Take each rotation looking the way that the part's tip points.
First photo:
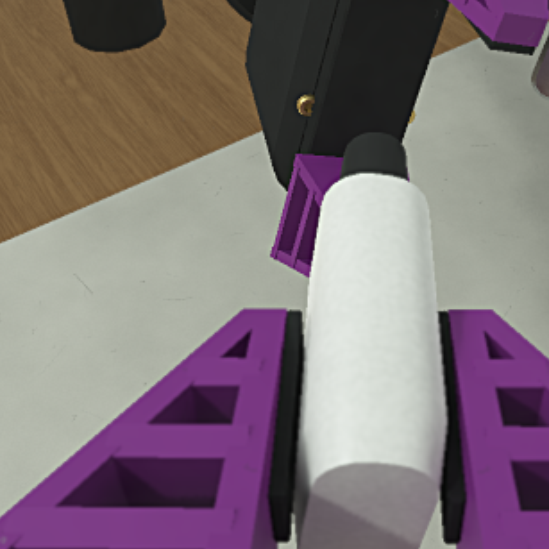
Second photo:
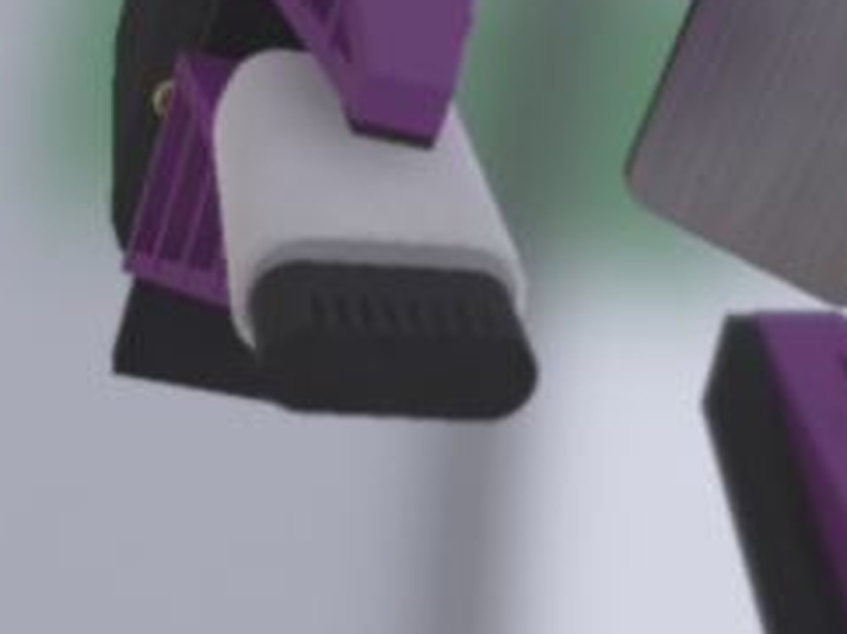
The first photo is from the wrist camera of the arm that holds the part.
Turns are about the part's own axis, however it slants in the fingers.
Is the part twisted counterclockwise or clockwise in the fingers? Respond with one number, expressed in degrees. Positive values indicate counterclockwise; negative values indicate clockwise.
-9.0

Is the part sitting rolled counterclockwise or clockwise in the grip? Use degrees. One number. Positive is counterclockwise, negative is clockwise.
-9.0
